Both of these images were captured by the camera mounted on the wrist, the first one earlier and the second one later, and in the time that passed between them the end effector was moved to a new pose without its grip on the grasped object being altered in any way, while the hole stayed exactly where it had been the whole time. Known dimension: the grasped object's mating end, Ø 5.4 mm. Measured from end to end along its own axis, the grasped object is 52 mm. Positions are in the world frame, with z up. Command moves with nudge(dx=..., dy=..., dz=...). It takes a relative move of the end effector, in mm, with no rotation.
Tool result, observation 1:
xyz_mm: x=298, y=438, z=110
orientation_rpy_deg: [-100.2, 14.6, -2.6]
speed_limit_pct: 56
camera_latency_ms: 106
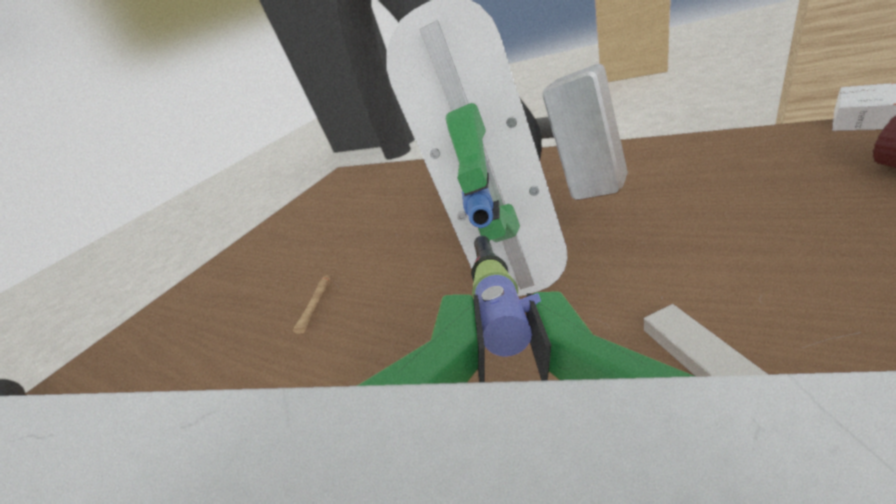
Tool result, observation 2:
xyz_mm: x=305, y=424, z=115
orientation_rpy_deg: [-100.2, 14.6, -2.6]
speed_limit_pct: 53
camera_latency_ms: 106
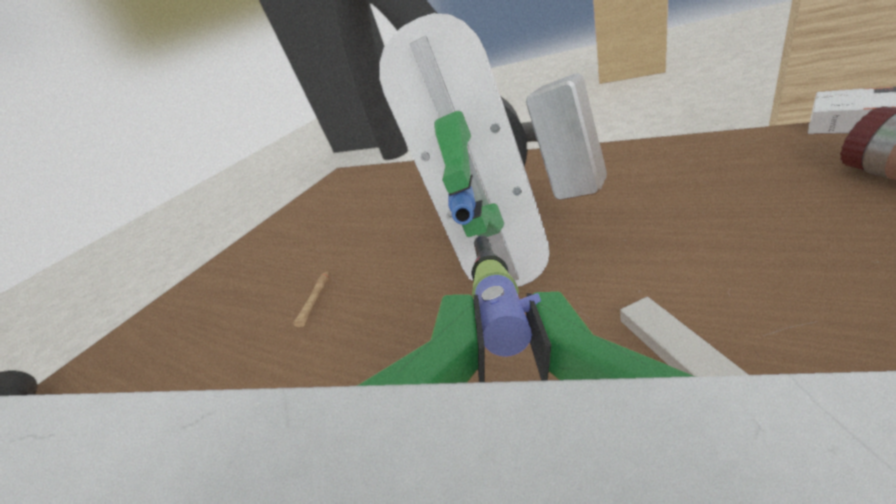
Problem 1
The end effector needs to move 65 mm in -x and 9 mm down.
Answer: nudge(dx=-65, dy=0, dz=-9)
